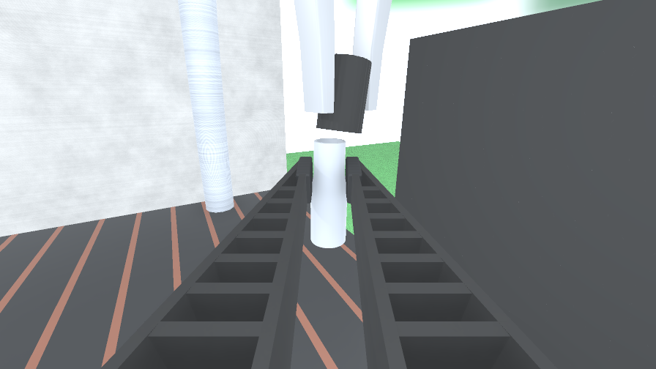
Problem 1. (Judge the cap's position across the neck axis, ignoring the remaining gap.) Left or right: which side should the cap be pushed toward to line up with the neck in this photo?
left
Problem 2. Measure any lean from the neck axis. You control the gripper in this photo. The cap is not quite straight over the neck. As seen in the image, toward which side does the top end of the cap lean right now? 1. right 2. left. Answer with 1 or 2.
1
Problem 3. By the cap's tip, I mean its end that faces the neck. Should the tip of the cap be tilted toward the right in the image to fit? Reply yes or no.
yes
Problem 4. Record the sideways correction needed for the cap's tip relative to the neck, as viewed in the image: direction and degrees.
Right, 6.2°
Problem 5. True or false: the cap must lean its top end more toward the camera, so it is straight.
True
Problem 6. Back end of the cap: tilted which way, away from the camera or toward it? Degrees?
Away from the camera, 7.3°
